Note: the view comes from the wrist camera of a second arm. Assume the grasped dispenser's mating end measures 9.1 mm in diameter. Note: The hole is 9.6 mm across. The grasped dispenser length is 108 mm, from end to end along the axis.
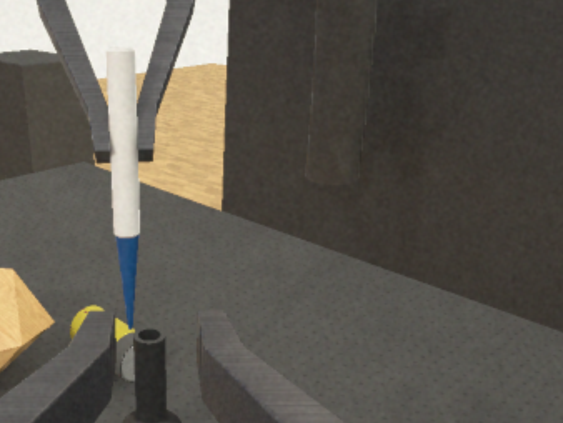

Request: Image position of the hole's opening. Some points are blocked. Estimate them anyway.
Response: (149, 334)
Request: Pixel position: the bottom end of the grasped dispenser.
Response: (130, 328)
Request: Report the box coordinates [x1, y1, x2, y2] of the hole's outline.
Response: [138, 328, 160, 340]
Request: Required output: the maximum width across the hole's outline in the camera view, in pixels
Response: 23
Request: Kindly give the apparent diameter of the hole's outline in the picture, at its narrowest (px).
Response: 12
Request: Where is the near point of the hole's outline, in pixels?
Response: (149, 340)
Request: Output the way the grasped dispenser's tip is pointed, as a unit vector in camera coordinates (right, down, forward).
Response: [0.02, 0.92, 0.40]
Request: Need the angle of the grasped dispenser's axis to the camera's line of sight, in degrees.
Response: 63
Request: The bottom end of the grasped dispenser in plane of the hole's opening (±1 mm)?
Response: no
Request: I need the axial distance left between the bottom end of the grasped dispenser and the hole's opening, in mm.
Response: 4
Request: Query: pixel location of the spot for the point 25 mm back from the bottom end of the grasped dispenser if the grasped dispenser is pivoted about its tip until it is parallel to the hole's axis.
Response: (128, 274)
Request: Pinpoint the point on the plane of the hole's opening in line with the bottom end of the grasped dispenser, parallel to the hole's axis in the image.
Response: (130, 336)
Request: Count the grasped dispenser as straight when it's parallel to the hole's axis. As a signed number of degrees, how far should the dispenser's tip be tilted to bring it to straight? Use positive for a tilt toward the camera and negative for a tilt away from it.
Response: -4°
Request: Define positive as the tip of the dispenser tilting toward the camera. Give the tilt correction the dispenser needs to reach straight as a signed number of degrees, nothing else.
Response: -4
